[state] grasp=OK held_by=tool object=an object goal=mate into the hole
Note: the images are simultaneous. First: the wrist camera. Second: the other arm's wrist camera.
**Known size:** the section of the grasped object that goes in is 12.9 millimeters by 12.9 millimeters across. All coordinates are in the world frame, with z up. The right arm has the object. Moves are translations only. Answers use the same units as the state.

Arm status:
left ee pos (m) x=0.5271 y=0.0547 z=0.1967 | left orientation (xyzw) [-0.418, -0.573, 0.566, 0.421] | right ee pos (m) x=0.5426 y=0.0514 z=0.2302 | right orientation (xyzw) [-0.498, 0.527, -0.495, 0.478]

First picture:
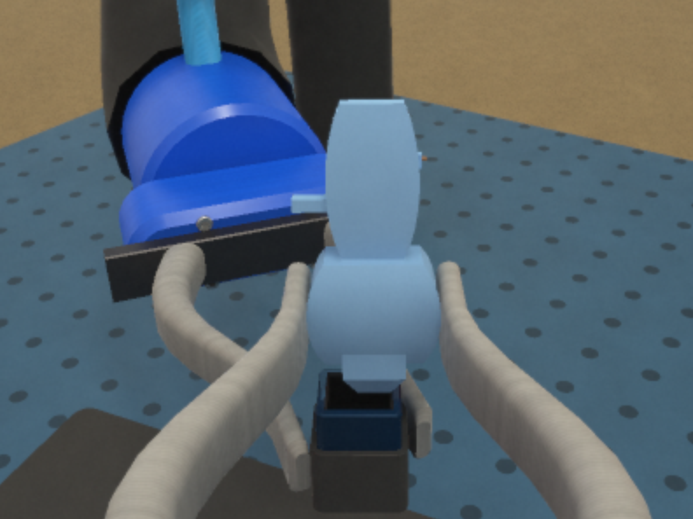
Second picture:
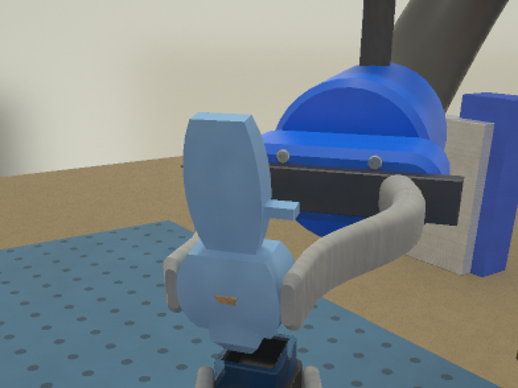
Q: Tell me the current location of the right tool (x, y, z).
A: x=0.5426 y=0.0514 z=0.2302
